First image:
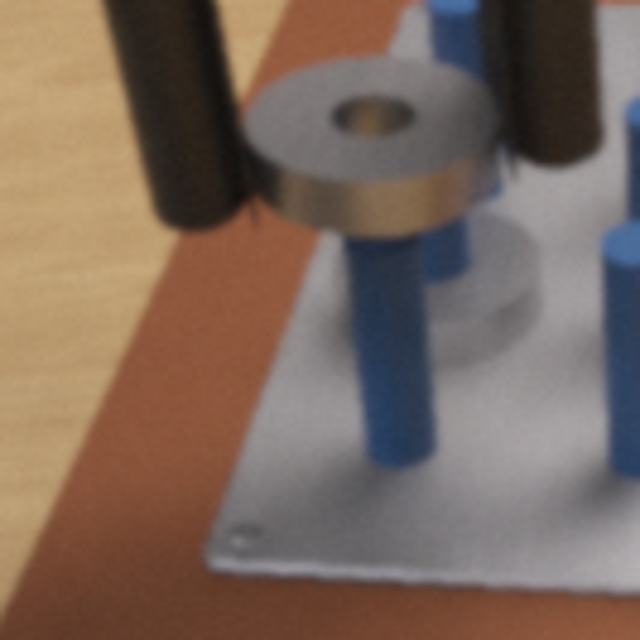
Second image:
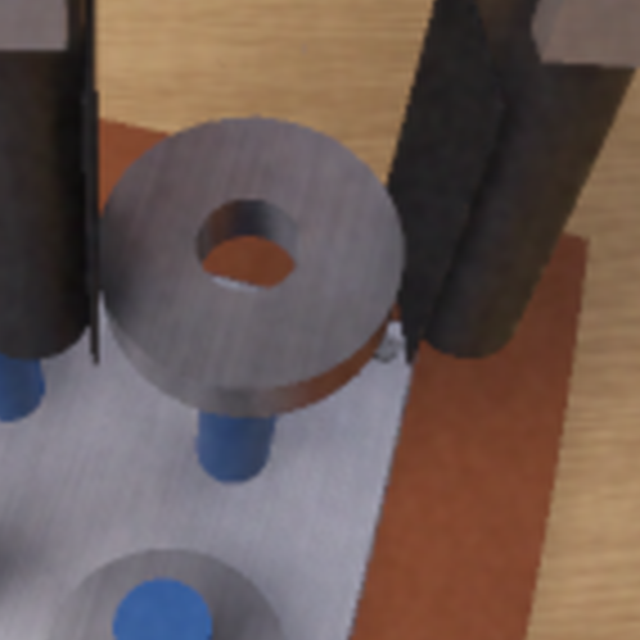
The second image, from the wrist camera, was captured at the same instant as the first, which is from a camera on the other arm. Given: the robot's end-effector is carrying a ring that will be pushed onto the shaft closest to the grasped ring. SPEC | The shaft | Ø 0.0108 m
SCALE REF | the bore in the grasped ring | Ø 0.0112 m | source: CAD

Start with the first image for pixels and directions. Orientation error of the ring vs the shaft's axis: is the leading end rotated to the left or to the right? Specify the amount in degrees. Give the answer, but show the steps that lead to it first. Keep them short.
Leading end at [375, 170]
10 mm back along its center line: [372, 103]
If it were straight, that would be at [368, 103]
The difference has a component of 3.8 px to the right
At about 7.83 px/mm, that's 3.8 / 7.83 = 0.5 mm
Its tail end leans asin(0.5 / 10) = 3° that way, so its leading end points to the left
So: 3 deg left
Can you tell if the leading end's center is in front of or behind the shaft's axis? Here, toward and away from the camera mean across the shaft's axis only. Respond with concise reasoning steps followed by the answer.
The first image: leading end at [375, 170], shaft at [380, 235]
The second image: leading end at [249, 280], shaft at [245, 345]
Let g be the gap along the axis, d the offset away from the first image's camera, and s the offset to the right in the first image
s ≈ 0.1 mm
In the first image it looks 8.4 mm out along the axis: 0.84 g + 0.54 d = 8.4
In the second image it looks 7.2 mm out along the axis: 0.42 g - 0.9 d - 0.07 s = 7.2
Solving: g = 11.7 mm, d = -2.6 mm
So: In front
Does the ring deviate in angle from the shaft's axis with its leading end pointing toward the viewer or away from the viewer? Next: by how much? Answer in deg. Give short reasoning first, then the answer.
If it were straight, the ring would be seen about 59° from end-on
It's seen about 59° from end-on
Its tail end leans 59 - 59 = 0°
So: 0 deg
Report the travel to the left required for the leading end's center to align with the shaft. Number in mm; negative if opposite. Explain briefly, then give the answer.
Leading end at [375, 170], shaft at [380, 235]
Gap along the axis ≈ 11.6 mm
Pushed straight on, it lands at [382, 245]
Its miss has a component of 1.0 px to the right
Scale that way ≈ 7.46 px/mm
Offset = 1.0 / 7.46 = 0.1 mm
So: +0.1
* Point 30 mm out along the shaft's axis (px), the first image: [360, 36]
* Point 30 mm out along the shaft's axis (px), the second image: [259, 214]
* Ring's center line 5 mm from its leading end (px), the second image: [249, 258]
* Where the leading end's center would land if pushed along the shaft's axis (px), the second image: [244, 326]
